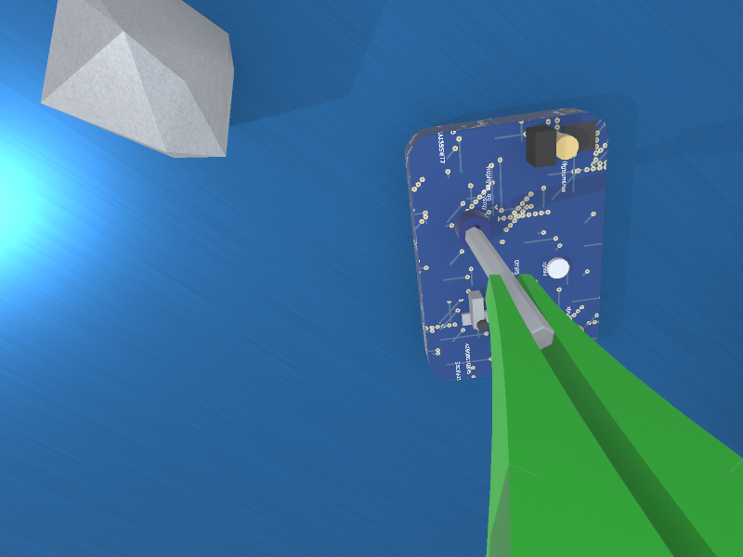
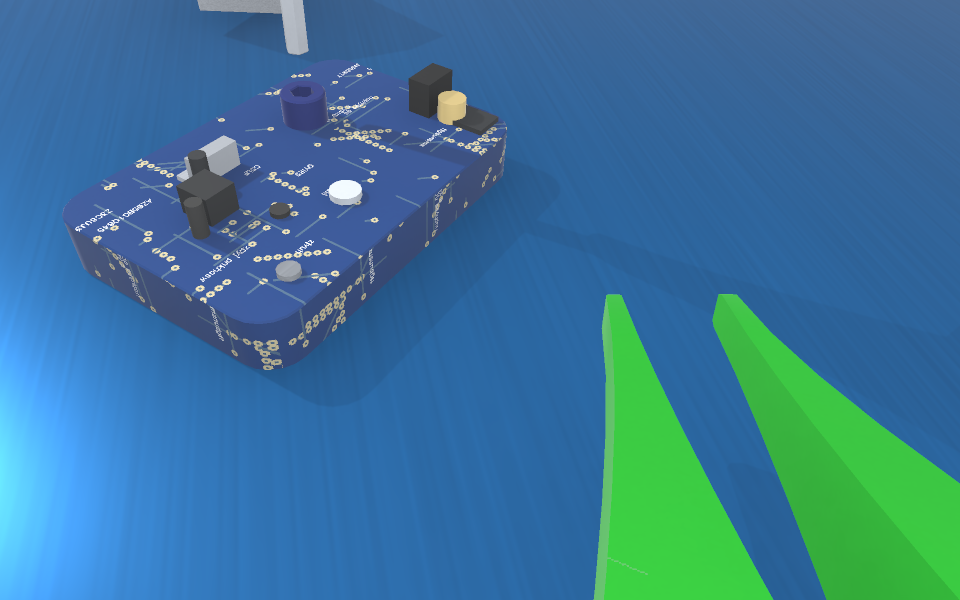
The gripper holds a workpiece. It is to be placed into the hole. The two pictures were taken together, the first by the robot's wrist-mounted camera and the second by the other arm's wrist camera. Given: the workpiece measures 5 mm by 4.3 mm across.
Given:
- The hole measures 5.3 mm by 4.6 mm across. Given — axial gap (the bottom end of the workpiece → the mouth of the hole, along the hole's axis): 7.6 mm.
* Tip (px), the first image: (473, 235)
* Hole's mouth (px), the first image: (476, 233)
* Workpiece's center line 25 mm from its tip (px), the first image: (497, 271)
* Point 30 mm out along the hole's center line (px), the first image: (505, 275)
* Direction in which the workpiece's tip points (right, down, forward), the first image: [-0.05, -0.41, 0.91]
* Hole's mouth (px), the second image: (302, 90)
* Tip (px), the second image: (297, 50)
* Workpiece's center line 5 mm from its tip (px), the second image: (294, 28)
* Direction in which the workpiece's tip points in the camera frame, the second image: [-0.05, 0.72, 0.69]
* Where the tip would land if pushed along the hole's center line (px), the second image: (301, 82)
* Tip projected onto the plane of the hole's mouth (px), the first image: (467, 226)

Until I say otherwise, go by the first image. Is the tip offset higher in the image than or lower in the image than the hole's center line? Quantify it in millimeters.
2.2 mm higher

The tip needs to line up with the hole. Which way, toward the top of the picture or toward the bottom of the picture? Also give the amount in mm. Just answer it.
2.2 mm down

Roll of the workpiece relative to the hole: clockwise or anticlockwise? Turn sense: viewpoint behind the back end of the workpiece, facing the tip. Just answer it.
Clockwise

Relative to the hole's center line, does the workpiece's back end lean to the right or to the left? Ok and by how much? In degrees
0 deg

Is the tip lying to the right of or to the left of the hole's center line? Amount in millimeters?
2.8 mm left

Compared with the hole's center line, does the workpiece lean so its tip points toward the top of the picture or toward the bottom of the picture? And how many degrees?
0 deg

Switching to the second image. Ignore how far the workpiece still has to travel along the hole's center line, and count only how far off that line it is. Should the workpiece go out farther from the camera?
No
